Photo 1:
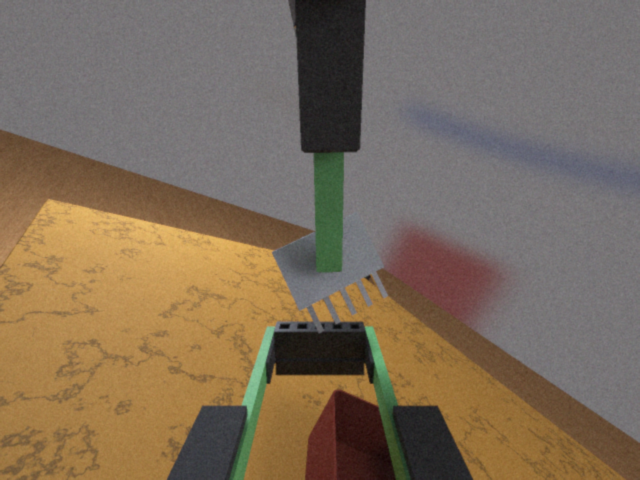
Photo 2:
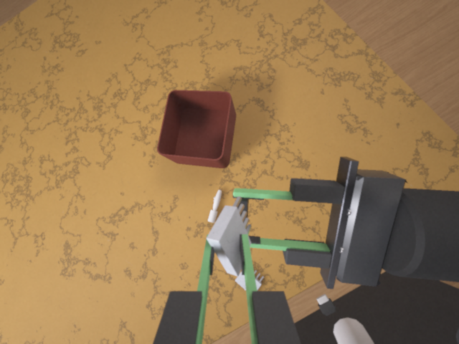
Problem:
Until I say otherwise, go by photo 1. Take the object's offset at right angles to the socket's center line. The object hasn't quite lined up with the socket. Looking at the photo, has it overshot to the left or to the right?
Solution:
It has overshot to the right.
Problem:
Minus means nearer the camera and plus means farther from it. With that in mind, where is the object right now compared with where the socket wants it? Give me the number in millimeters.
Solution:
-3 mm
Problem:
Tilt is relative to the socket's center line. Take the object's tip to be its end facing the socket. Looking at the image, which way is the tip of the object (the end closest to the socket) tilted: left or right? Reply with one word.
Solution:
right
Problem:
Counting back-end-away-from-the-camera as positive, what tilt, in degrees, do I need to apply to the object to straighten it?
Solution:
-15 degrees
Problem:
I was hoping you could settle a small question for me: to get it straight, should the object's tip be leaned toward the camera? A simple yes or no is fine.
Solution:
No
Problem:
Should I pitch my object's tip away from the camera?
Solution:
Yes.
